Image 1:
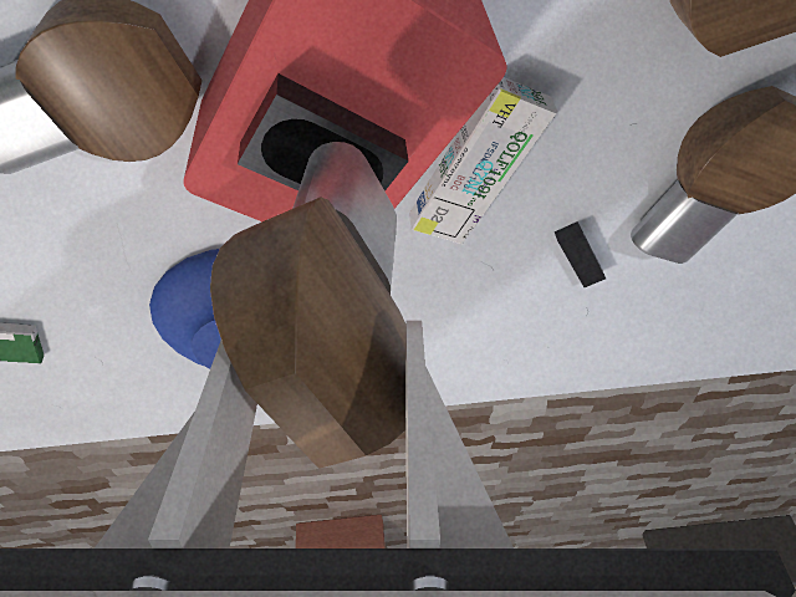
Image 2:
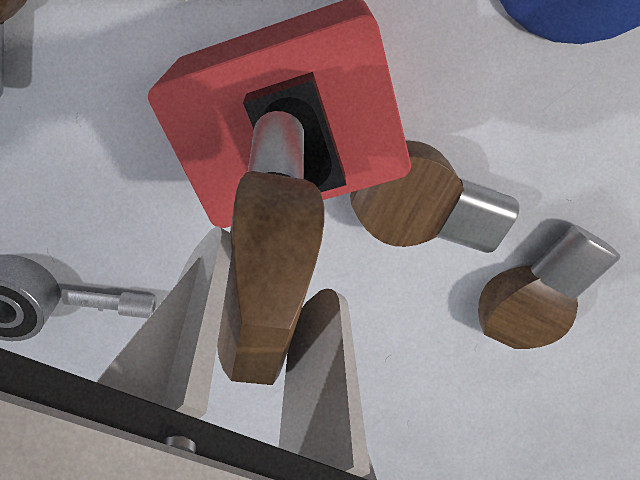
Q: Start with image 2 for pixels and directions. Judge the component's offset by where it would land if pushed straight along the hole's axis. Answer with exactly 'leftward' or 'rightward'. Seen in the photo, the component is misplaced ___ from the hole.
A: leftward
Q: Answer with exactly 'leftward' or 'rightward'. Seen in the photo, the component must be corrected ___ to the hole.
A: rightward
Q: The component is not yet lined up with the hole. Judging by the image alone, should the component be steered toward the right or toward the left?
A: Toward the right
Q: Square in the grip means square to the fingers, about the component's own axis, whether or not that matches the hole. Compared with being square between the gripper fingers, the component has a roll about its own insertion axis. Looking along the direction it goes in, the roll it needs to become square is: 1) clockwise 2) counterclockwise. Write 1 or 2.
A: 1
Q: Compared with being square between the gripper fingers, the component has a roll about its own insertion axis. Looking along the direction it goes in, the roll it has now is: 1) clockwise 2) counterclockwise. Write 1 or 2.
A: 2
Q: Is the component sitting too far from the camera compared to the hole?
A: No
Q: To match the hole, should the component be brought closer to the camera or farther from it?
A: Farther
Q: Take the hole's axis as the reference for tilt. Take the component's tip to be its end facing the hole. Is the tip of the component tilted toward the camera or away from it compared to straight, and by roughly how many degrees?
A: Toward the camera, 12°
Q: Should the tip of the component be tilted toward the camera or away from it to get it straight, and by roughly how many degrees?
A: Away from the camera, 12°
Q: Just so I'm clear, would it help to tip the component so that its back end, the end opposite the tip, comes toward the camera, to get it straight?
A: Yes
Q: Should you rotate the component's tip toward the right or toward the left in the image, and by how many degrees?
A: Toward the right, 2°
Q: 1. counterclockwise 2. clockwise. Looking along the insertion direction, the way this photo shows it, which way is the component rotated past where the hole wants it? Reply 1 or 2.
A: 2
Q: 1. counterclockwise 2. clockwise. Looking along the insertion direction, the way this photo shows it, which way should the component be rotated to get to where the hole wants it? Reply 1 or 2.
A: 1
